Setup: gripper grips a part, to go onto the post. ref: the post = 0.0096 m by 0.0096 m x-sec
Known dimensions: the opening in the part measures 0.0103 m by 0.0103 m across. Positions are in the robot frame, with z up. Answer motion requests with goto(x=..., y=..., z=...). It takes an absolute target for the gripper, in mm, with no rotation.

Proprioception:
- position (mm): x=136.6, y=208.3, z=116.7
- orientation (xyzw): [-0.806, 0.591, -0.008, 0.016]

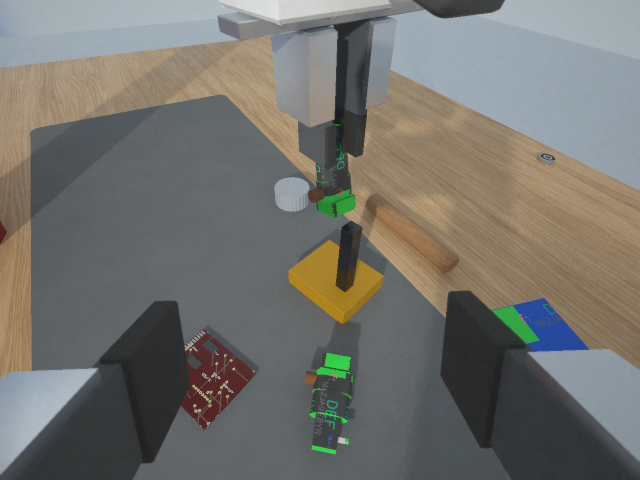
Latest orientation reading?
[-0.806, 0.591, -0.008, 0.016]
